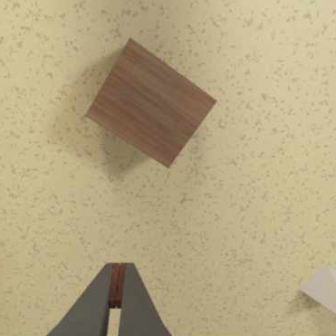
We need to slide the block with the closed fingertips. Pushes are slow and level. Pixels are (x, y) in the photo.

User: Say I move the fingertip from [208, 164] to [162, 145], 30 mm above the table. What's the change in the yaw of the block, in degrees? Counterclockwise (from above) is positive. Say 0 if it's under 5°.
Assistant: -17

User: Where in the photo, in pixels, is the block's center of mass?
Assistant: [150, 103]

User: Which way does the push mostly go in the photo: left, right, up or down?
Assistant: left
